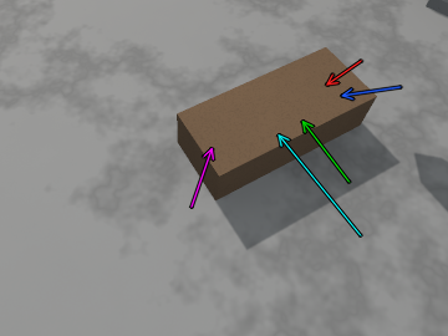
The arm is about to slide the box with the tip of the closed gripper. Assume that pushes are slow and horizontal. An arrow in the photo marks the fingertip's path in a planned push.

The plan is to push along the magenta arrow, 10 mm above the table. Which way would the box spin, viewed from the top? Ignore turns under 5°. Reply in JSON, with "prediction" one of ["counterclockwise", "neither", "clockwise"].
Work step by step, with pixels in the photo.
The push goes from (191, 207) to (211, 148).
In the photo, it goes mostly up.
The center of mass is at (273, 119). Projected to the push's height, it's at (272, 123).
The push's line passes left of the center of mass.
Pushing up, left of the center of mass, turns it clockwise.
Answer: {"prediction": "clockwise"}
